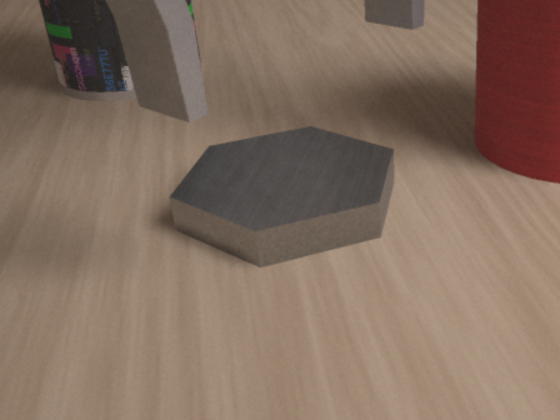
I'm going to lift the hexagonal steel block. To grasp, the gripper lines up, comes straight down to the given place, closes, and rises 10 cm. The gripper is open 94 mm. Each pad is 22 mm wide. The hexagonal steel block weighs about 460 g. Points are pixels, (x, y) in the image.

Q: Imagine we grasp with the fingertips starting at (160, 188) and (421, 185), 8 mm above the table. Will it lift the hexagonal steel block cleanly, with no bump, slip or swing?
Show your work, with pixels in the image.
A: Way in: clear.
The fingers overlap it by 6 mm from their tips.
Width at the pads: 72 mm
Once gripped, the pads press on it head-on.
Weight: about 460 g
Center of mass: (288, 188), 1 mm horizontally from the middle of where it's gripped
The pads can hold that.
Answer: Yes.
